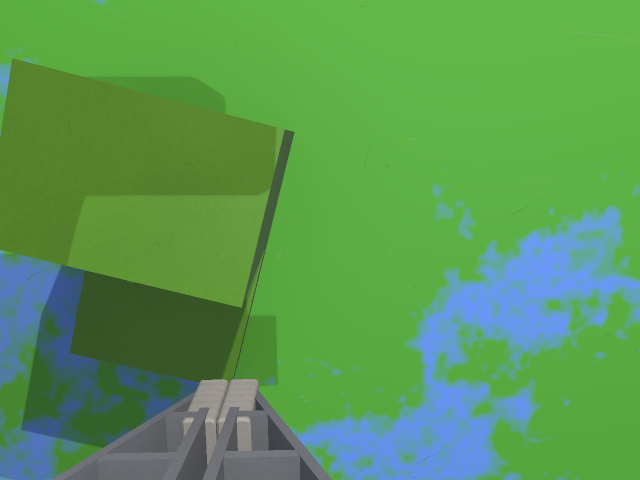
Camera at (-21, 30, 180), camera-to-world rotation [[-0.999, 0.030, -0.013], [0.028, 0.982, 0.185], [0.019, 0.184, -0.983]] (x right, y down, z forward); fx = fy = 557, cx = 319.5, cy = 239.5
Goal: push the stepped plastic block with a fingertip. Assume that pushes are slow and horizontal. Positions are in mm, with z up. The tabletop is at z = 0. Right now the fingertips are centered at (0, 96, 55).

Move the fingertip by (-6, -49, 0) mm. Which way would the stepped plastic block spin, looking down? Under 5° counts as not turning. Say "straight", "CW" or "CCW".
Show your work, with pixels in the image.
The push goes from (230, 413) to (243, 212).
In the image, it goes mostly up.
The center of mass is at (174, 202). Projected to the push's height, it's at (148, 215).
The push's line passes right of the center of mass.
Pushing up, right of the center of mass, turns it counterclockwise.
Answer: CCW

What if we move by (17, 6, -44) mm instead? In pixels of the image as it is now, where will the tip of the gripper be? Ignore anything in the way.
(196, 366)

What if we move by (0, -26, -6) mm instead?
(228, 302)
